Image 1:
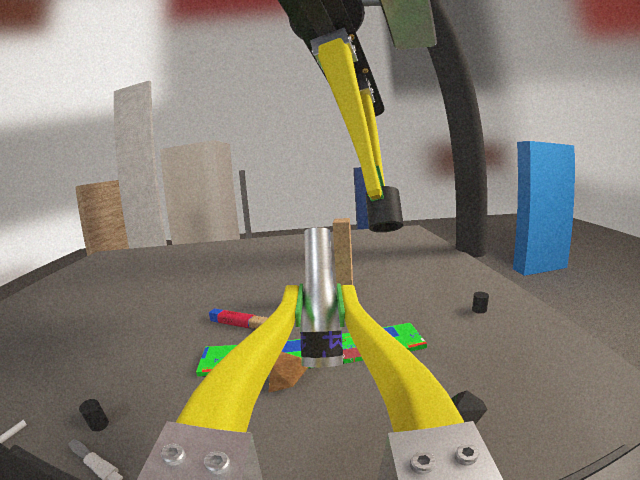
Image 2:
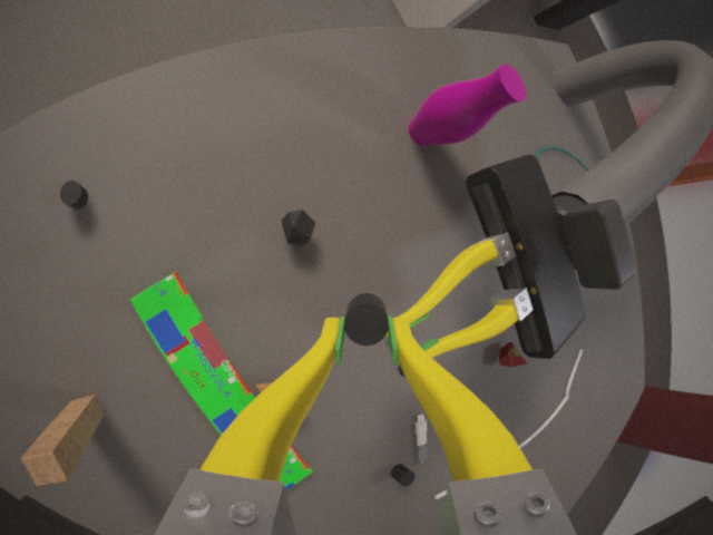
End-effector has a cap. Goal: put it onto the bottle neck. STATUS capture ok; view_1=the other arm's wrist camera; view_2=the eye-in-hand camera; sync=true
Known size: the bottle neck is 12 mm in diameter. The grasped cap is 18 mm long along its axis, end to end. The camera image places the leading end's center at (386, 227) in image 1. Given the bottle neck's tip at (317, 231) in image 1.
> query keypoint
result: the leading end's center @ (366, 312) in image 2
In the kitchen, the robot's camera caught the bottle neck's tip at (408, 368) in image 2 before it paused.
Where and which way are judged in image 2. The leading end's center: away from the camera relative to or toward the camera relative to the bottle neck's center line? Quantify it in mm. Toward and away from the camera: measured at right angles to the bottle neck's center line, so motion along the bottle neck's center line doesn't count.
32 mm toward
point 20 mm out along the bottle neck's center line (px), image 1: (315, 191)
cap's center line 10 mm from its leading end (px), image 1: (384, 208)
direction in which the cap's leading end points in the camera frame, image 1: [0.04, 0.96, -0.27]
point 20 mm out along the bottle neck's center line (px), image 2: (413, 388)
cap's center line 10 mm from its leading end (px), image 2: (366, 318)
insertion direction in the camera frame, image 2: [0.03, -0.14, 0.99]
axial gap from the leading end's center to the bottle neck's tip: 3 mm
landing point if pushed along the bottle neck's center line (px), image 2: (366, 310)
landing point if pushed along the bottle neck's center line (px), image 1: (386, 233)
